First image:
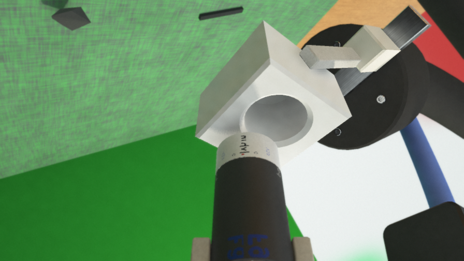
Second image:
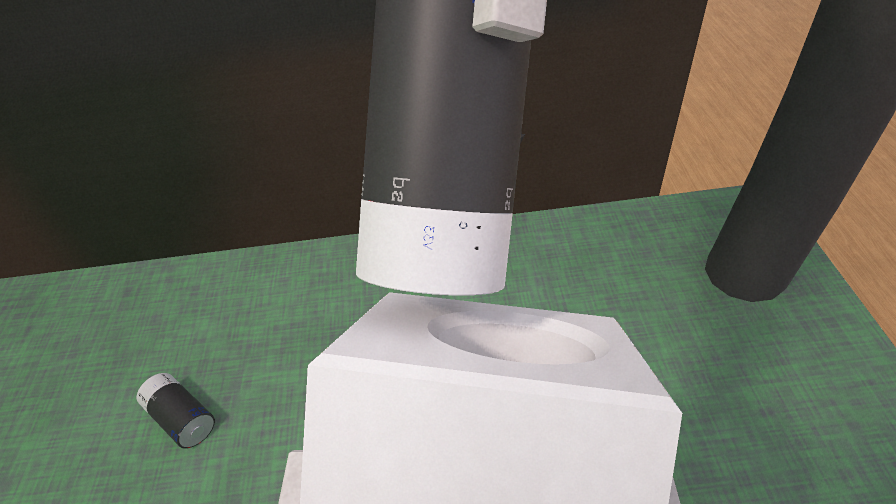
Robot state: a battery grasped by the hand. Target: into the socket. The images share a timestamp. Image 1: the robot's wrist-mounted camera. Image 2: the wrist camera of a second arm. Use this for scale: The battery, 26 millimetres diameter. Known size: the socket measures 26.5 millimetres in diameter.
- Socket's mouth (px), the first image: [276, 123]
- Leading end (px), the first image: [247, 153]
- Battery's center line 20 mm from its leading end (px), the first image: [248, 193]
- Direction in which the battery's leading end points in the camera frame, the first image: [0.01, -0.69, 0.72]
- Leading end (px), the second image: [430, 280]
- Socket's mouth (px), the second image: [517, 333]
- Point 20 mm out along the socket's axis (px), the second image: [529, 216]
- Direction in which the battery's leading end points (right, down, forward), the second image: [-0.09, 0.99, 0.13]
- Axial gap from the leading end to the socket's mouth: 6.9 mm
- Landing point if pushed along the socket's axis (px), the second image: [427, 318]
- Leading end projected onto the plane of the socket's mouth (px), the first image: [246, 141]
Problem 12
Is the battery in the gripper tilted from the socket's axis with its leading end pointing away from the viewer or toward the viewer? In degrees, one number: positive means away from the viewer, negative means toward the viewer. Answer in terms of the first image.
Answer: 1
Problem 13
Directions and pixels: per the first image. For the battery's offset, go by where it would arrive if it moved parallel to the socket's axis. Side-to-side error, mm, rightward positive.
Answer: -13.1 mm
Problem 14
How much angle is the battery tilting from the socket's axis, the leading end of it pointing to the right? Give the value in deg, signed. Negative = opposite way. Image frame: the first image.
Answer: 0
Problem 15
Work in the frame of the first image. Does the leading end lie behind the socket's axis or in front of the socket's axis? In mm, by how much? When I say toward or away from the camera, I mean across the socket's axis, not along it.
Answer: 9.4 mm behind
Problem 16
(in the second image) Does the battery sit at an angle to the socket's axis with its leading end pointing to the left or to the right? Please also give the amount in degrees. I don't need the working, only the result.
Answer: 0°
